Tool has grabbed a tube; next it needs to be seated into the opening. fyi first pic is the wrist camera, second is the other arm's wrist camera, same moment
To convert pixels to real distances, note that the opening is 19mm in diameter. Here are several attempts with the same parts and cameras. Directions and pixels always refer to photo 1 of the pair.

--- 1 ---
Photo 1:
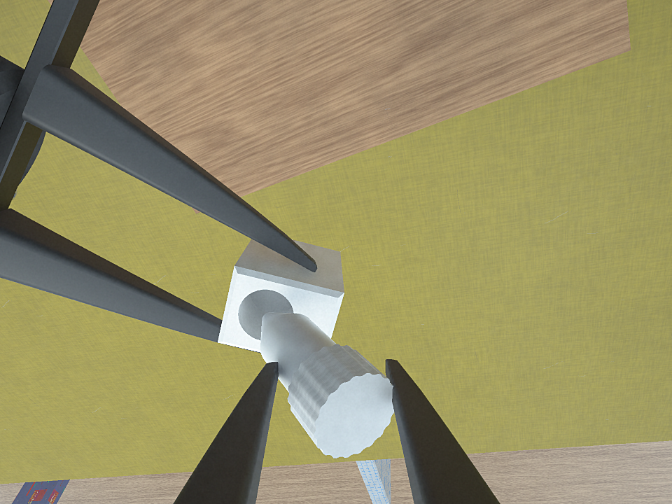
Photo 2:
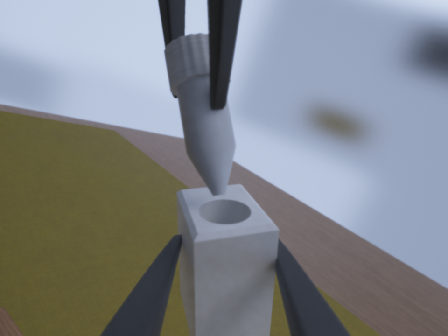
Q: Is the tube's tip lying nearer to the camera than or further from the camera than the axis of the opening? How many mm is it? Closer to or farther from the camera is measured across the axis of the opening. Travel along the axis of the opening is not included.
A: nearer, 2.0 mm

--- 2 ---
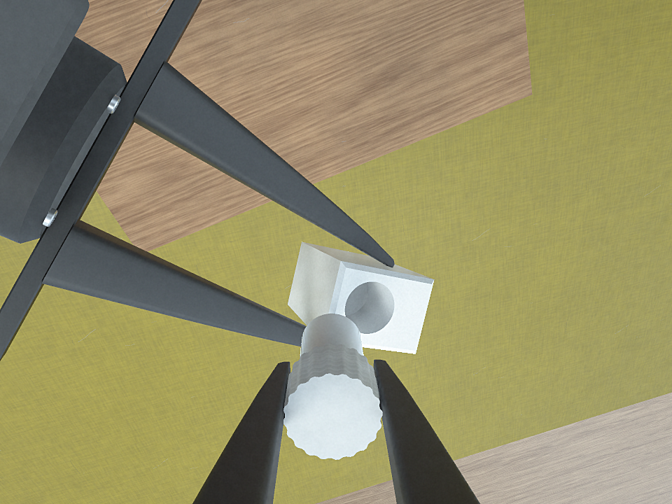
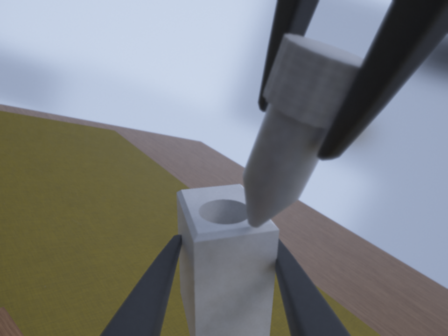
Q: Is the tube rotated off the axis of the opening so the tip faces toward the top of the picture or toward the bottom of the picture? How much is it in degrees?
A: up, 7°
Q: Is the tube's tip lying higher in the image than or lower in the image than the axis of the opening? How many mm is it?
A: lower, 1.9 mm

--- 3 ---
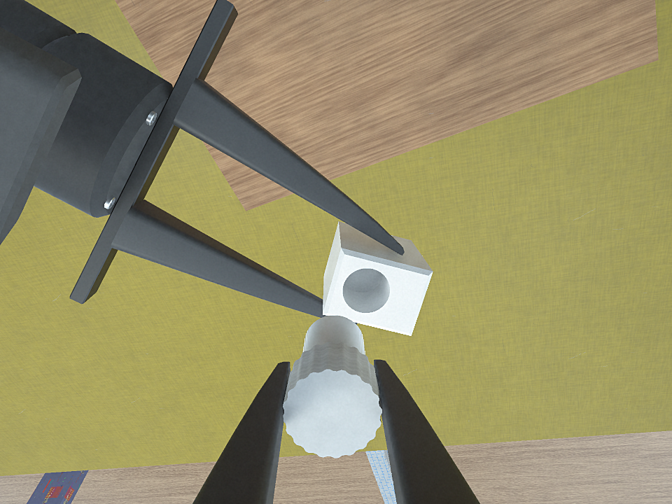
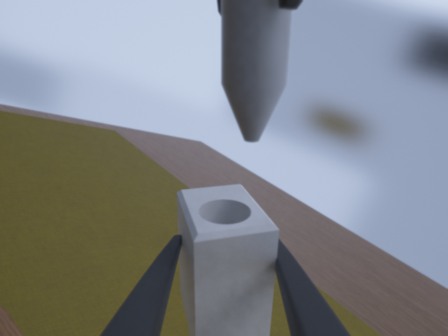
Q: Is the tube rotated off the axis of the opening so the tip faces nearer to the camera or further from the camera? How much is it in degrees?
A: further, 2°

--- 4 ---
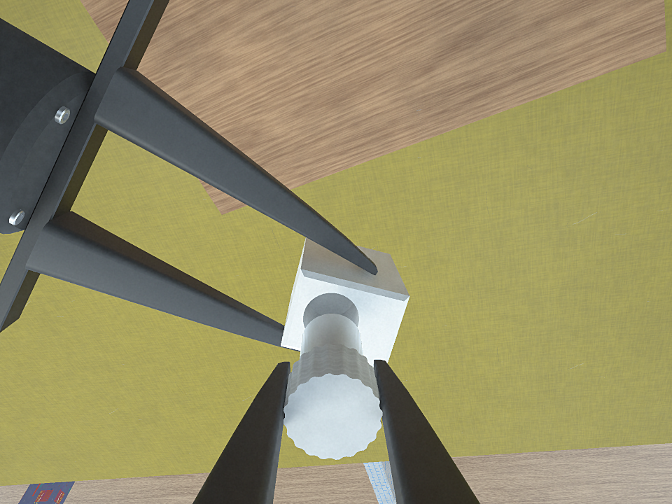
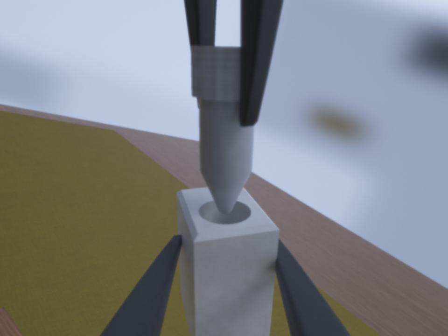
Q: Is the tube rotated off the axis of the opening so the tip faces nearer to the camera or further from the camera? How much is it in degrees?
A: 0°
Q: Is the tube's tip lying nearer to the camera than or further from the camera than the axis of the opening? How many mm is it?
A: 0.0 mm
